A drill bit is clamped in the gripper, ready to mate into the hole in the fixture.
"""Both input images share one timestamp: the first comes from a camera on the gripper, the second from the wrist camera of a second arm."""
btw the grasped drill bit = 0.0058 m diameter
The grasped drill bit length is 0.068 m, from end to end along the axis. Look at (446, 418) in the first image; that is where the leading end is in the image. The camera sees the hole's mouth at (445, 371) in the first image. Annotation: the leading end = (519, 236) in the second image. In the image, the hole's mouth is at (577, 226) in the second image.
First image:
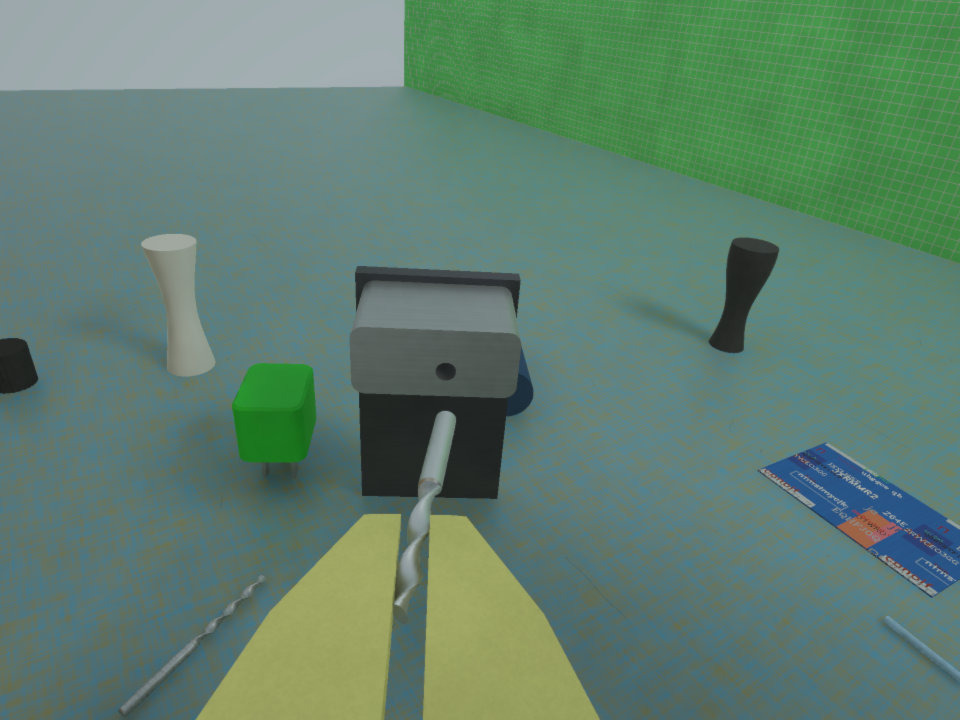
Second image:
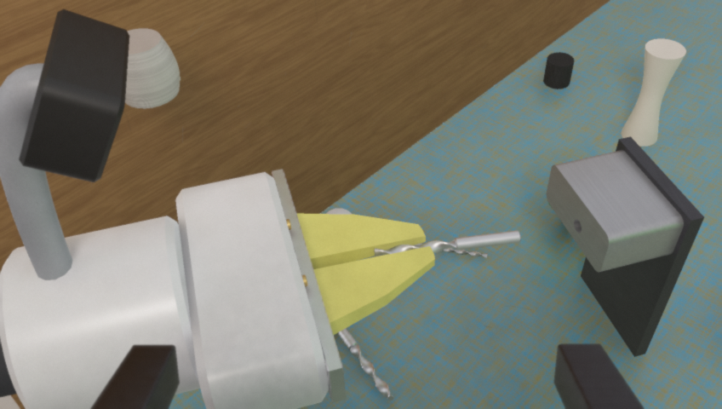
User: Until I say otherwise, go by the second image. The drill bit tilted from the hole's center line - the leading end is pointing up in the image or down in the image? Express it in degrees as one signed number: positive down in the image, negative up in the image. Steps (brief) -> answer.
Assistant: Leading end at (519, 236)
50 mm back along its center line: (413, 249)
If it were straight, that would be at (416, 260)
The difference has a component of 11.9 px up in the image
At about 2.21 px/mm, that's 11.9 / 2.21 = 5.4 mm
Its rear end leans asin(5.4 / 50) = 6° that way, so its leading end points down in the image
Answer: 6
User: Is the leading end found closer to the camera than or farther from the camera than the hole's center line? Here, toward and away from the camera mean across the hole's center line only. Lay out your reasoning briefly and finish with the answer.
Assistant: The second image: leading end at (519, 236), hole at (577, 226)
The first image: leading end at (446, 418), hole at (445, 371)
Let g be the gap along the axis, d the offset away from the second image's camera, and s the offset downward in the second image
s ≈ -1.6 mm
In the second image it looks 26.3 mm out along the axis: 0.9 g + 0.44 d = 26.3
In the first image it looks 0.2 mm across the axis (right is positive): -0.66 d + 0.75 s = 0.2
Solving: g = 30.3 mm, d = -2.1 mm
Answer: closer
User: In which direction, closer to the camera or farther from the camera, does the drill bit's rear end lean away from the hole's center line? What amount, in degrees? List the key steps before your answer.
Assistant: Leading end at (519, 236)
50 mm back along its center line: (413, 249)
If it were straight, that would be at (416, 260)
The difference has a component of 1.8 px farther from the camera
At about 0.5 px/mm, that's 1.8 / 0.5 = 3.6 mm
Its rear end leans asin(3.6 / 50) = 4° that way, so its leading end points closer to the camera
Answer: farther, 4°
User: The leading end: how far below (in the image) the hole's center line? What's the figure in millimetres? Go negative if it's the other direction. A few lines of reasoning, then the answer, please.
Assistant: Leading end at (519, 236), hole at (577, 226)
Gap along the axis ≈ 30.4 mm
Pushed straight in, it lands at (578, 222)
Its miss has a component of 3.5 px up in the image
Scale that way ≈ 2.13 px/mm
Offset = 3.5 / 2.13 = 1.6 mm
Answer: -1.6
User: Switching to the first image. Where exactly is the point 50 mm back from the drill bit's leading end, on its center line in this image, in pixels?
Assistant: (415, 547)
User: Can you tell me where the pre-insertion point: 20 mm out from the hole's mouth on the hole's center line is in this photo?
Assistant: (445, 406)
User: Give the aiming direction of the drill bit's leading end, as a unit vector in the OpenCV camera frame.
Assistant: [0.08, -0.48, 0.87]
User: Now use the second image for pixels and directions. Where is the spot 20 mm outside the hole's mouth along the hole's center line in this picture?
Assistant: (538, 235)
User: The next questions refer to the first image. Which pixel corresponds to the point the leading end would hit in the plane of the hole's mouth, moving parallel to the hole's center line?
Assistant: (446, 364)
